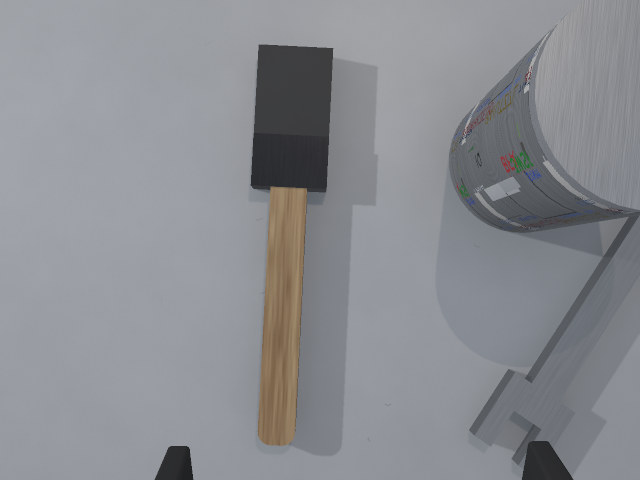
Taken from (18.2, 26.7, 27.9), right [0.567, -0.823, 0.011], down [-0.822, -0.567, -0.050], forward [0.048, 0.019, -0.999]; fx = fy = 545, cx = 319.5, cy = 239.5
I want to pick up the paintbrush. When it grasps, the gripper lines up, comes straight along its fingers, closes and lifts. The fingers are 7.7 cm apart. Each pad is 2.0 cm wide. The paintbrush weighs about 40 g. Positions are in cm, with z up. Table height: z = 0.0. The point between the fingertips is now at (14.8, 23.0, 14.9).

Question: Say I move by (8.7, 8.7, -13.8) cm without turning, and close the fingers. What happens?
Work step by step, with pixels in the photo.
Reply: Open fingertips: (212, 124) and (367, 123)
Their height above the table: 1.1 cm
Way in: clear.
The fingers overlap it by 0.7 cm from their tips.
Width at the pads: 3.7 cm
Once gripped, the pads press on it head-on.
Weight: about 40 g
Center of mass: (288, 209)
The pads can hold that.
Answer: It's held firmly, and lifts cleanly.

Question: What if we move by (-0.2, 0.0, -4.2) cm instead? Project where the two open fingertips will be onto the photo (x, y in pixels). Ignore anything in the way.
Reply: (219, 433) and (466, 430)

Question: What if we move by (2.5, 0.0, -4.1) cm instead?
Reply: (269, 360) and (516, 357)

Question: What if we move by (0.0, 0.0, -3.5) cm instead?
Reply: (219, 435) and (478, 431)

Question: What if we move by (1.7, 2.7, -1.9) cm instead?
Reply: (164, 343) and (449, 339)

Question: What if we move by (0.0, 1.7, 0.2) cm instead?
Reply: (130, 440) and (464, 436)
